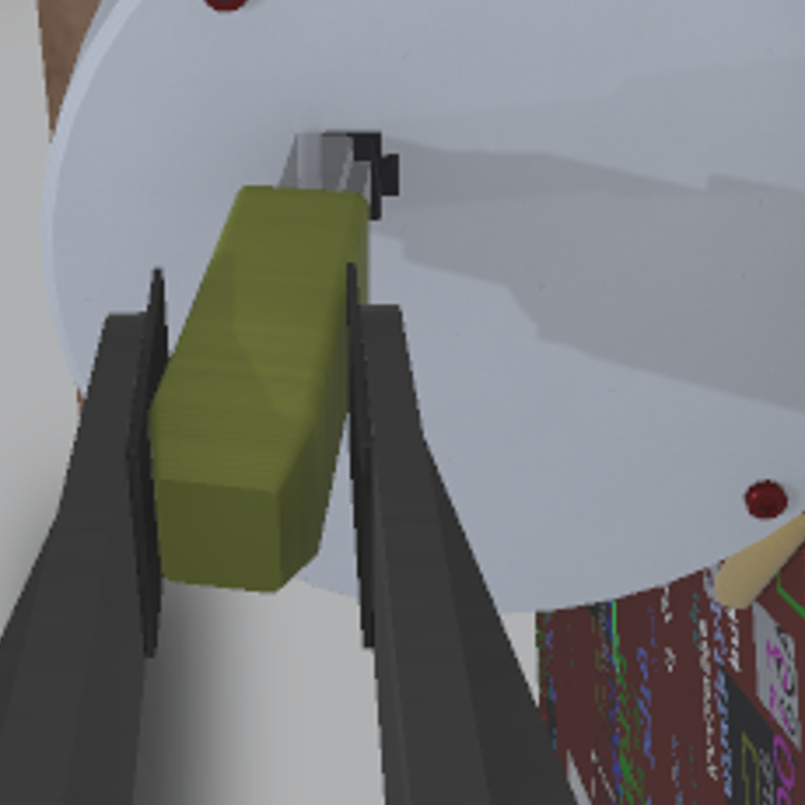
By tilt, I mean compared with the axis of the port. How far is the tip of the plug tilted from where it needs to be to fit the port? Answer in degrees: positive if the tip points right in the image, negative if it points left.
+11°
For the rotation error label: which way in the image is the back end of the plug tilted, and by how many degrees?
Left, 11°
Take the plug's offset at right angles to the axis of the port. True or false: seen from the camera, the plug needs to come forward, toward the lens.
False
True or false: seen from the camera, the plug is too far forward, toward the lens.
True
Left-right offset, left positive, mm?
3.0 mm
